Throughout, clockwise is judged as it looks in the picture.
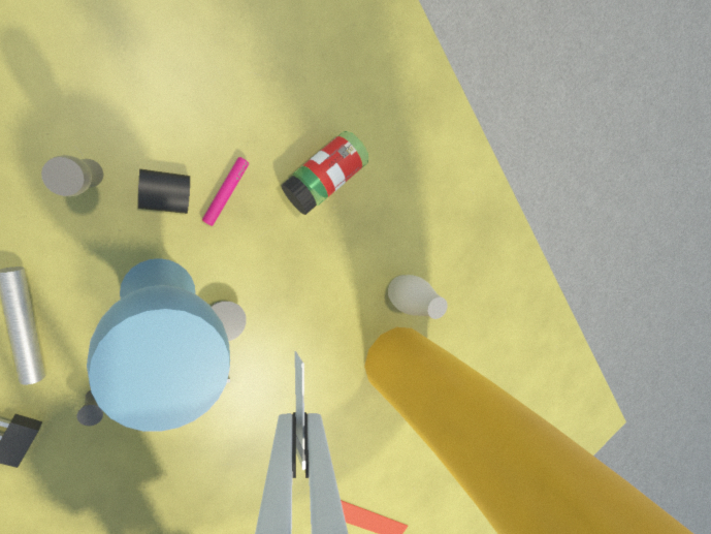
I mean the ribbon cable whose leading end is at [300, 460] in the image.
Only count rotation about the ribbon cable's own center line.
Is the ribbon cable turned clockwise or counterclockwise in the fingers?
Counterclockwise
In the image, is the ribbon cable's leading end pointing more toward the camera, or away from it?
Away
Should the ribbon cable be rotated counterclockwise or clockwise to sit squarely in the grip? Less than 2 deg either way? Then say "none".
Clockwise
